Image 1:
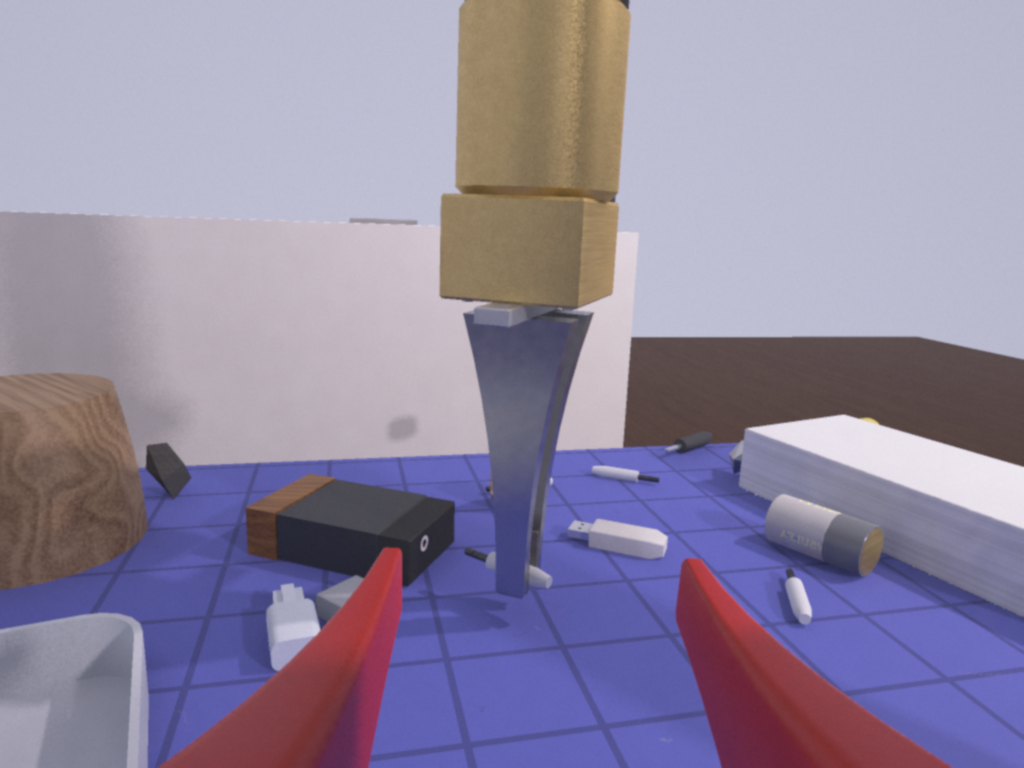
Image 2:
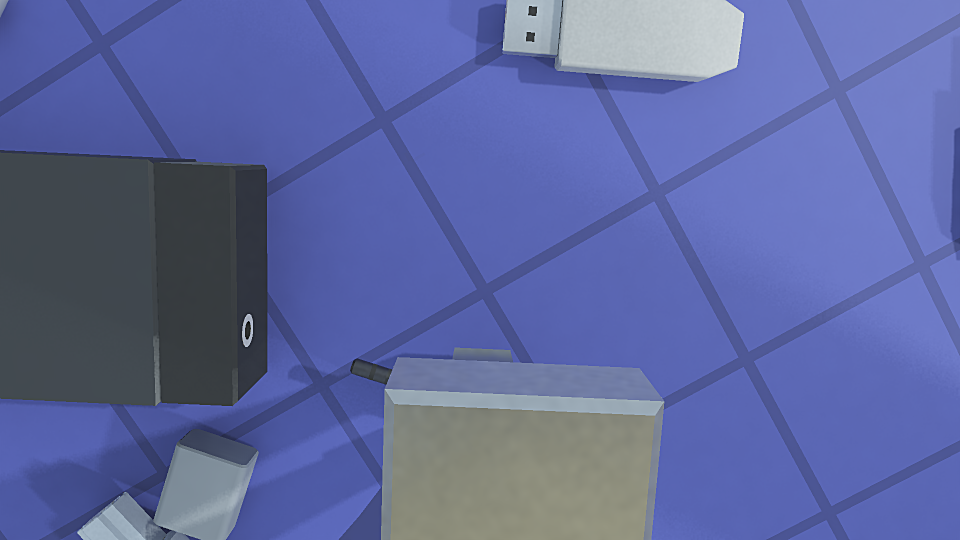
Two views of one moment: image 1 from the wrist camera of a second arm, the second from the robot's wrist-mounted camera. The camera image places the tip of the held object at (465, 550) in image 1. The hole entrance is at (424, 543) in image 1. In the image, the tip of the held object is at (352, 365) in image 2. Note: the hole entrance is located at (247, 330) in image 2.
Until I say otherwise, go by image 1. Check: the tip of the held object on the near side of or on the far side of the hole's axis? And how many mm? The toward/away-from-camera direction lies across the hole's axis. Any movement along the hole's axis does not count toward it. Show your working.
Image 1: leading end at (465, 550), hole at (424, 543)
Image 2: leading end at (352, 365), hole at (247, 330)
Let g be the gap along the axis, d the offset away from image 1's camera, and s the offset downward in image 1
s ≈ -0.4 mm
In image 1 it looks 18.7 mm out along the axis: 0.92 g + 0.4 d = 18.7
In image 2 it looks 6.4 mm across the axis (down is positive): -0.97 d + 0.23 s = 6.4
Solving: g = 23.2 mm, d = -6.7 mm
So: 6.7 mm to the near side

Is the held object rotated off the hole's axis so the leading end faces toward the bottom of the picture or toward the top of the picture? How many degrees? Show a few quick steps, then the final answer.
Leading end at (465, 550)
30 mm back along its center line: (521, 571)
If it were straight, that would be at (529, 563)
The difference has a component of 9.8 px toward the bottom of the picture
At about 2.42 px/mm, that's 9.8 / 2.42 = 4.0 mm
Its tail end leans asin(4.0 / 30) = 8° that way, so its leading end points toward the top of the picture
So: 8° up

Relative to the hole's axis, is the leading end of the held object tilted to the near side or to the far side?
far side
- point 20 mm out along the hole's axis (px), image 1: (463, 551)
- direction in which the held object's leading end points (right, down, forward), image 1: [-0.81, -0.17, 0.56]
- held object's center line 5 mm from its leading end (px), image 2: (374, 372)
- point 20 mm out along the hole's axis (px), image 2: (340, 334)
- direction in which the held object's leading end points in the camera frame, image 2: [-0.95, -0.31, -0.06]
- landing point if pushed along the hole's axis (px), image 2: (242, 360)
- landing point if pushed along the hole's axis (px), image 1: (418, 541)
